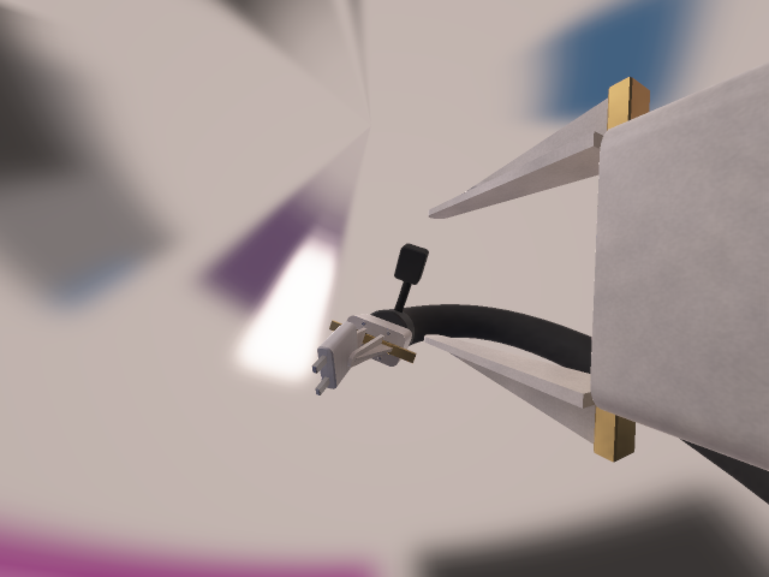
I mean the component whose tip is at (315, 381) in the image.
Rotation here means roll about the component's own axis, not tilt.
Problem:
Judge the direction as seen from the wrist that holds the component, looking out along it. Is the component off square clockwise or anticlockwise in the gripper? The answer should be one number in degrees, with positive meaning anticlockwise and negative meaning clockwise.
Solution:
-12

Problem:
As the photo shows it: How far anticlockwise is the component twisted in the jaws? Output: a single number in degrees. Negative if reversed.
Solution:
12

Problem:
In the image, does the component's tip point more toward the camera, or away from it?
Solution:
toward
